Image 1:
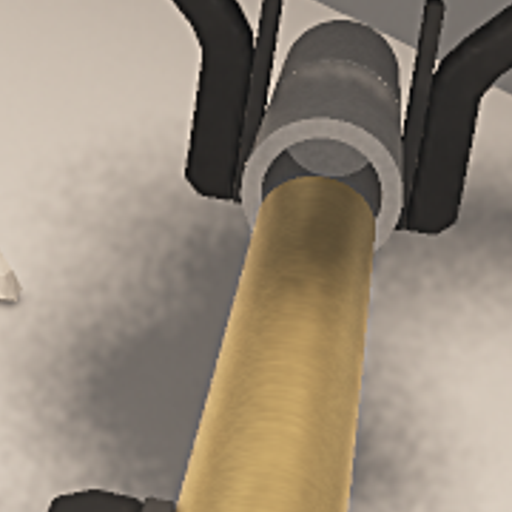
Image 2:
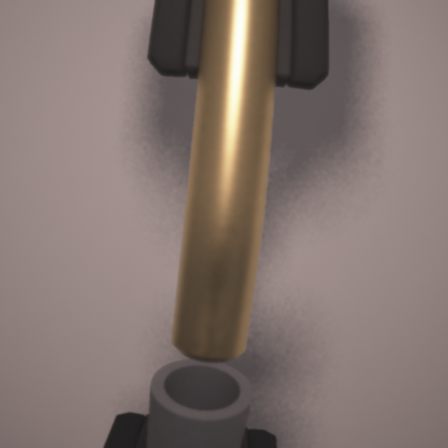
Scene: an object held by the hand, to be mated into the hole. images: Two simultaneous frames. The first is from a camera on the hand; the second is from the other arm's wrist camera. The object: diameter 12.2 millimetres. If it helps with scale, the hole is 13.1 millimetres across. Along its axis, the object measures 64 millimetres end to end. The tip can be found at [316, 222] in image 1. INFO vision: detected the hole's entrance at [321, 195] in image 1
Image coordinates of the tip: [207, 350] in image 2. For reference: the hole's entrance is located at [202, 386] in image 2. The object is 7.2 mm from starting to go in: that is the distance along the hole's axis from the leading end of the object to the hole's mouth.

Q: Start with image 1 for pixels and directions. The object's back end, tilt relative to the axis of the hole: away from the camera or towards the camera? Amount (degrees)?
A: Away, 9°

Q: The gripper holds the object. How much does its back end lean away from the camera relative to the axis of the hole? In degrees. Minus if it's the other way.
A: 9
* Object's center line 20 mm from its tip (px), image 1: [296, 337]
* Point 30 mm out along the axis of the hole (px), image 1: [299, 319]
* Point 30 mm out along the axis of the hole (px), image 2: [224, 213]
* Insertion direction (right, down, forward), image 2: [-0.08, 0.97, 0.22]
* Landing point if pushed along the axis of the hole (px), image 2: [202, 385]
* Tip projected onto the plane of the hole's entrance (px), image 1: [321, 197]
